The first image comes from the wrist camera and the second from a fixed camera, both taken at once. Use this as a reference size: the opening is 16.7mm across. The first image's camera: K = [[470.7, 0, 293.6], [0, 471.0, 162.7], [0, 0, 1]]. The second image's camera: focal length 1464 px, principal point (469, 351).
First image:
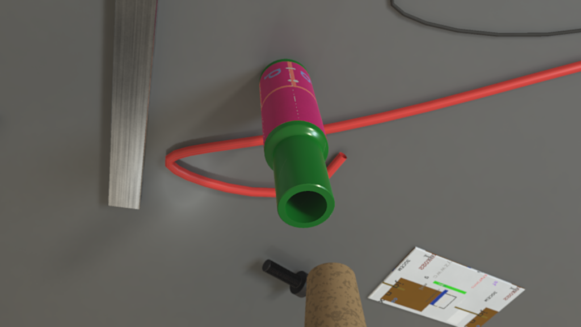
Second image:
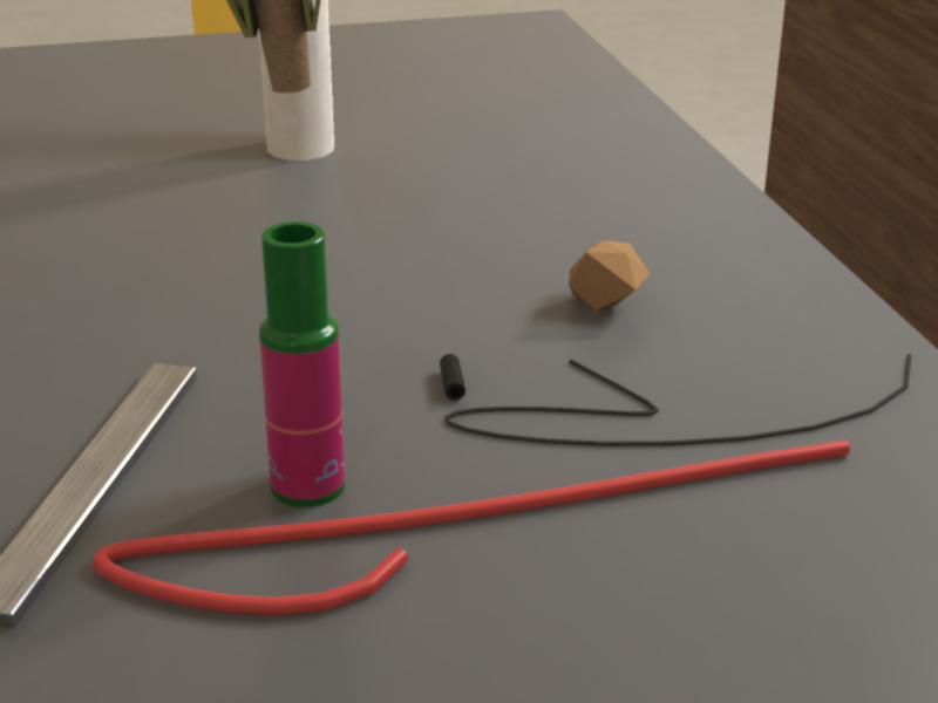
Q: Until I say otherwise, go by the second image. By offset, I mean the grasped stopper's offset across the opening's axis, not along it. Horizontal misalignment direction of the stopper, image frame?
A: right

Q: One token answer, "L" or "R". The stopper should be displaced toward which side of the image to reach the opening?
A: L

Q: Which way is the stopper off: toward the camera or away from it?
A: Away from the camera, 16.1 mm.

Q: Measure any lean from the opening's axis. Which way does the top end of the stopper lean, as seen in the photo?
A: Left

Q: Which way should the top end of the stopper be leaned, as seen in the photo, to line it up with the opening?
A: Right
